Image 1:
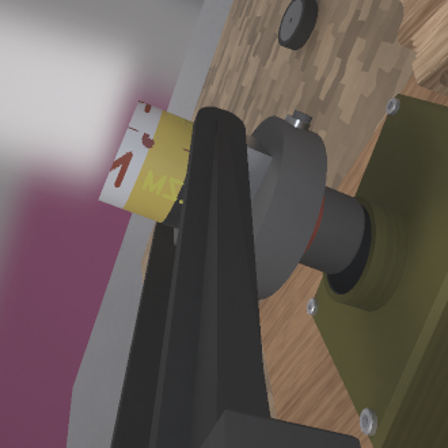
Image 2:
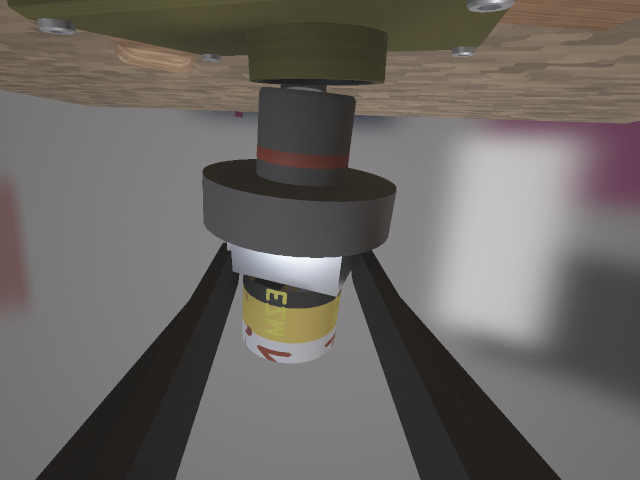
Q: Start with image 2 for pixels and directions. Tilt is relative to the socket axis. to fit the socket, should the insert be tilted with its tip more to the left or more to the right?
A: left

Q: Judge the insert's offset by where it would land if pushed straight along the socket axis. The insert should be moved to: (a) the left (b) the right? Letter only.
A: b

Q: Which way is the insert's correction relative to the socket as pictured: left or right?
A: Right

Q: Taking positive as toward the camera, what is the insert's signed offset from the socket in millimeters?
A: -2.5 mm

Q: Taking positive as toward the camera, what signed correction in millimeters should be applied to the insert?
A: +2.5 mm

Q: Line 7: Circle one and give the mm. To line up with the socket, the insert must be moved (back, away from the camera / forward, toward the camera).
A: Forward, toward the camera, 2.5 mm
